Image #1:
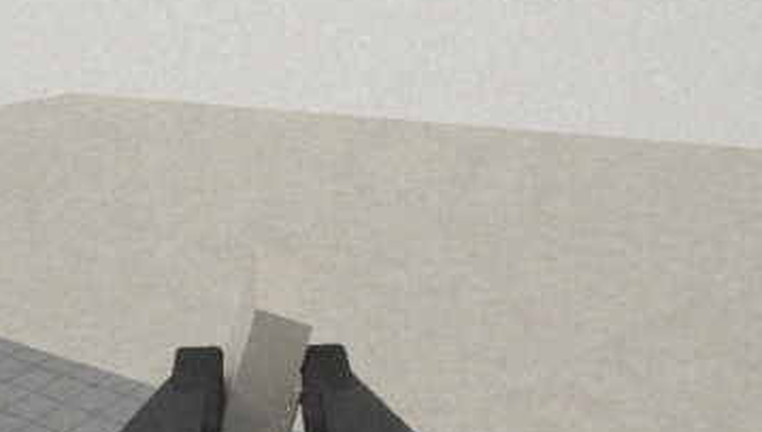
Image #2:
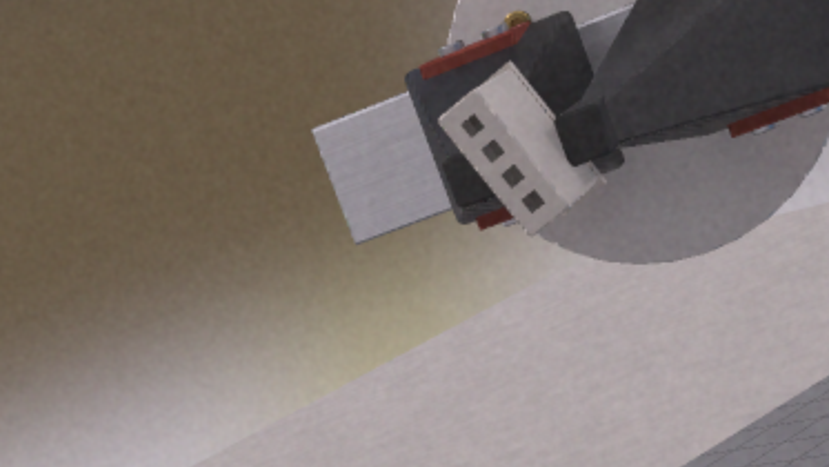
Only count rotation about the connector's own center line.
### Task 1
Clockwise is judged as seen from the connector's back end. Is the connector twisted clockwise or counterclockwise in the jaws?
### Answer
clockwise
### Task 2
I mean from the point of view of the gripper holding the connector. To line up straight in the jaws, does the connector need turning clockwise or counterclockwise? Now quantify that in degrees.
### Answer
19° counterclockwise
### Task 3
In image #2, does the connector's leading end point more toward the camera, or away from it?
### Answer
toward
